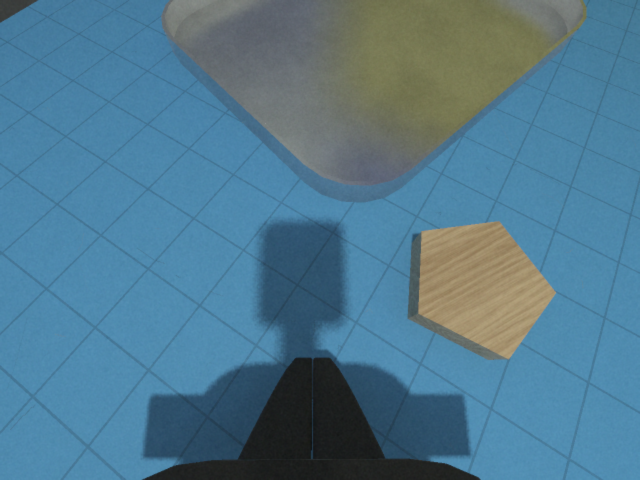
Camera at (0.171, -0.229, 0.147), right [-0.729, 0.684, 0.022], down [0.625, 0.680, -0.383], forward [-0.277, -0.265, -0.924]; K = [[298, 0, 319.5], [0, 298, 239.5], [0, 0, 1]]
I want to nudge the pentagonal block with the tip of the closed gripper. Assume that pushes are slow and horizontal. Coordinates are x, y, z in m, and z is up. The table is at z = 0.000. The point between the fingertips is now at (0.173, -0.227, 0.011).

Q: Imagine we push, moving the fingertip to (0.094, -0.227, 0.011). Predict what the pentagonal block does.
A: It slides, and turns clockwise by about 20° (seen from above).

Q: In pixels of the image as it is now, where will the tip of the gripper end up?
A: (429, 251)

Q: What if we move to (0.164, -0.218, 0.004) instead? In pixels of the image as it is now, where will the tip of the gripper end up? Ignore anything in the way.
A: (340, 370)

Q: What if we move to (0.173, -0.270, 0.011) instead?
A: (250, 295)

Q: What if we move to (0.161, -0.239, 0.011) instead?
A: (314, 327)
